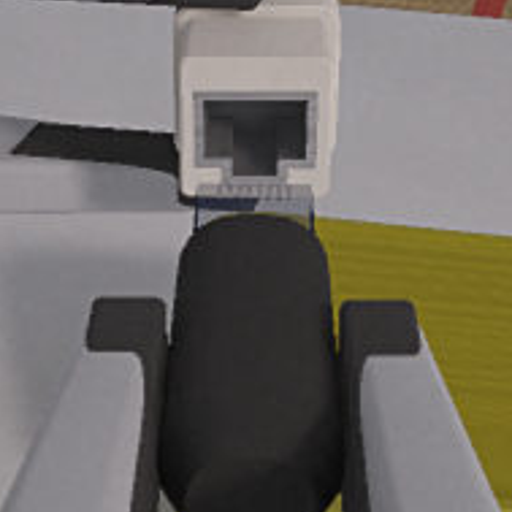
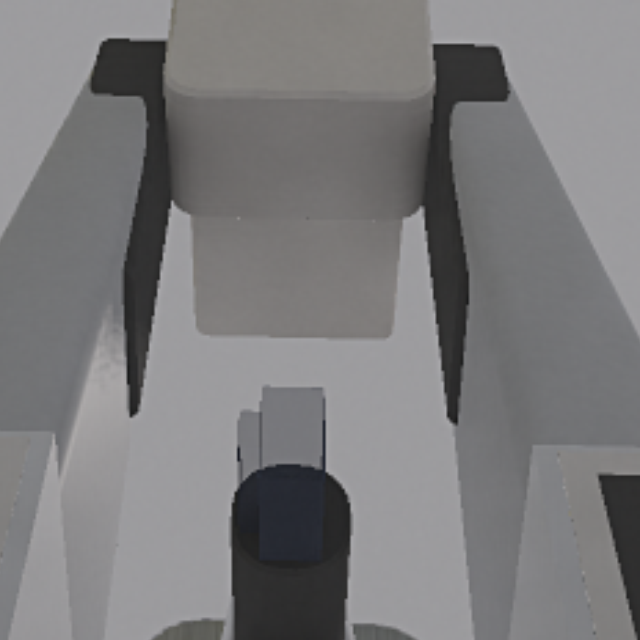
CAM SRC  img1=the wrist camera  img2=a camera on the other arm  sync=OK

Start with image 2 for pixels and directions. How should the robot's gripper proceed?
It's lined up and straight, so slide it straight in.
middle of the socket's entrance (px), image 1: (255, 129)
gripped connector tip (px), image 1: (254, 212)
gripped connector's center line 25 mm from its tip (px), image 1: (252, 325)
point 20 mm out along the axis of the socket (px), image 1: (254, 195)
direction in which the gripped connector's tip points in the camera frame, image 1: [0.04, -0.52, 0.86]
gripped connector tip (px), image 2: (292, 430)
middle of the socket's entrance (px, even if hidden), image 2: (295, 265)
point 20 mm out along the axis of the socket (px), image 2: (293, 403)
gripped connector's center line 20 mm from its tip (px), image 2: (290, 541)
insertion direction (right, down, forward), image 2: [-0.01, -0.76, -0.66]
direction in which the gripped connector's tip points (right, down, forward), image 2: [-0.01, -0.76, -0.66]
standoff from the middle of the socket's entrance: 2.45 cm
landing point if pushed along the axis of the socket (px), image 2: (295, 265)
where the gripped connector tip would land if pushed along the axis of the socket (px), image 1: (255, 129)
